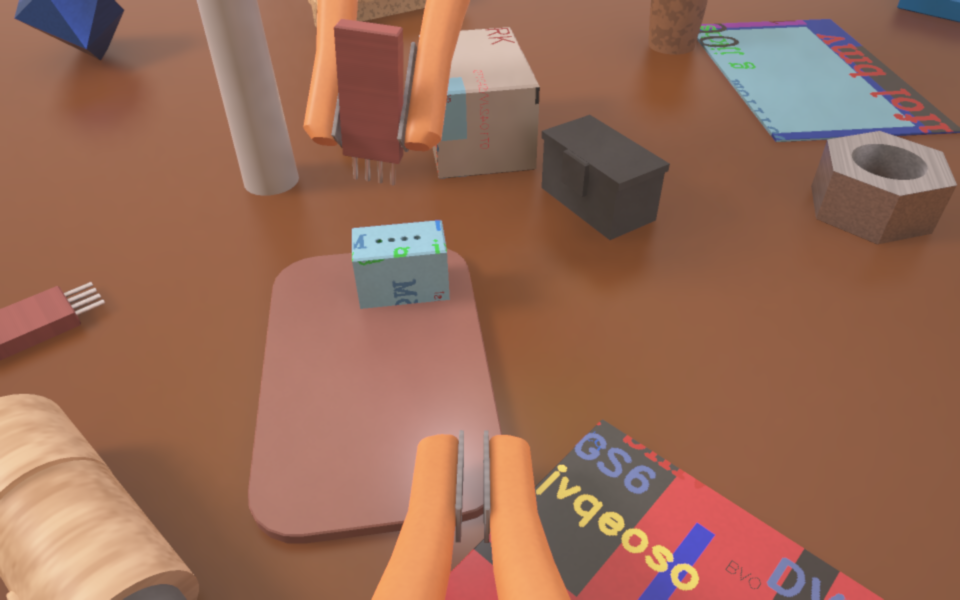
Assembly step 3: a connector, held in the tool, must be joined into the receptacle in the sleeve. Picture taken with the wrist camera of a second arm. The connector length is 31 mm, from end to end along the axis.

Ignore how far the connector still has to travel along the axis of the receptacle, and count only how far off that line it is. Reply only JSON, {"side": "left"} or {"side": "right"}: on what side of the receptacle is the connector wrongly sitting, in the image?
{"side": "left"}

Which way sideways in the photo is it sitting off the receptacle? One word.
left

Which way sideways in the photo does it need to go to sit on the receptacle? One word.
right

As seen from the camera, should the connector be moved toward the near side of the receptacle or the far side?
near

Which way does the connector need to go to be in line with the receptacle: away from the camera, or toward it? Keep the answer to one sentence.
It needs to go toward the camera.

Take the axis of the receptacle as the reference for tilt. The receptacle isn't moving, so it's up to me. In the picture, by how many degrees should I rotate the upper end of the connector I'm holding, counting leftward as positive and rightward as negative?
5°

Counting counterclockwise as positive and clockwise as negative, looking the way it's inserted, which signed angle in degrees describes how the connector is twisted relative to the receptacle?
-18°

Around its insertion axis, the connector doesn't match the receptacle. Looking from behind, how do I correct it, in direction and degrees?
Counter-clockwise by 18°

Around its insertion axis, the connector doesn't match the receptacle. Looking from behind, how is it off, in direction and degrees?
Clockwise by 18°

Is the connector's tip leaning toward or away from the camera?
It's leaning away from the camera.

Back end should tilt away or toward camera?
away

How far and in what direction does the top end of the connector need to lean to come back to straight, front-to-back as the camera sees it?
2° away from the camera
